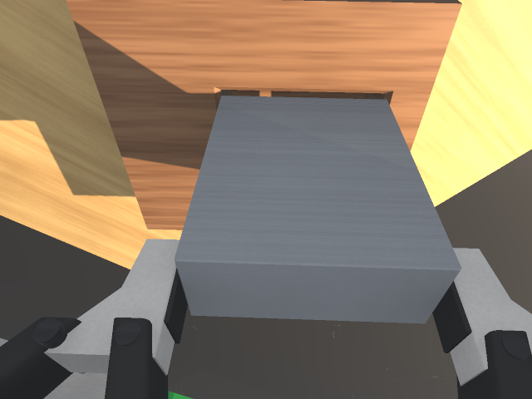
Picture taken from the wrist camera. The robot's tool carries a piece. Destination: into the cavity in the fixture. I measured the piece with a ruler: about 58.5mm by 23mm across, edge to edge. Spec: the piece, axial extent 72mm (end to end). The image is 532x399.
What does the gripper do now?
It's lined up and straight, so guide it straight in.
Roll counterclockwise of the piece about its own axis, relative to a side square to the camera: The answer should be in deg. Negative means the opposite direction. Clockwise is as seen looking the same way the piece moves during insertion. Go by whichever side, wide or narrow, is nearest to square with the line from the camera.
-7
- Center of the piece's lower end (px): x=301, y=125
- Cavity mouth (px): x=300, y=123
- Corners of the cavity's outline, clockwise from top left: x=219, y=92, x=386, y=96, x=372, y=151, x=225, y=147
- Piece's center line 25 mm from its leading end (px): x=304, y=166
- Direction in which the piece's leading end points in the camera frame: [0.03, -0.69, 0.72]
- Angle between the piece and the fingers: 4 degrees
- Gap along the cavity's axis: 1.4 mm
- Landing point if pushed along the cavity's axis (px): x=301, y=123
